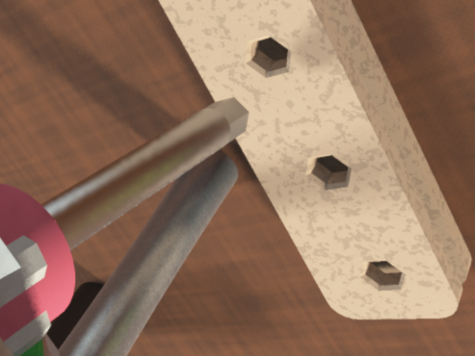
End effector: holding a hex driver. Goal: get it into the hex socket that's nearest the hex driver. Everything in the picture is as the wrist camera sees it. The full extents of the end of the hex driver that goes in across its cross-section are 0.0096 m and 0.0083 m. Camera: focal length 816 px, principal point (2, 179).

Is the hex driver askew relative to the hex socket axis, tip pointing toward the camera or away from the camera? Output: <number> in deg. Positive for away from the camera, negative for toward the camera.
11

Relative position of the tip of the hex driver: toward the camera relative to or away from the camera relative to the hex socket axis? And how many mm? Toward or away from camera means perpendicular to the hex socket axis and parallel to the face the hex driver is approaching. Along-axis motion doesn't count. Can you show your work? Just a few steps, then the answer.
Tip at (231, 115), hex socket at (267, 56)
Gap along the axis ≈ 18.0 mm
Pushed straight in, it lands at (259, 73)
Its miss has a component of 18.6 px away from the camera
Scale that way ≈ 3.44 px/mm
Offset = 18.6 / 3.44 = 5.4 mm
Final answer: Away, 5.4 mm

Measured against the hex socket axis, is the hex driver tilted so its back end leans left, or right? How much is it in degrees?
Left, 13 degrees

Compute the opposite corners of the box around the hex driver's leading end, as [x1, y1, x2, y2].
[216, 99, 247, 131]

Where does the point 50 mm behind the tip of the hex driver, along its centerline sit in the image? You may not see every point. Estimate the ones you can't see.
(106, 194)

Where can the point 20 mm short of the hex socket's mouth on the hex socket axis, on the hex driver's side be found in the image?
(236, 103)

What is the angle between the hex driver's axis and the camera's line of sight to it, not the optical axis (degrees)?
33 degrees
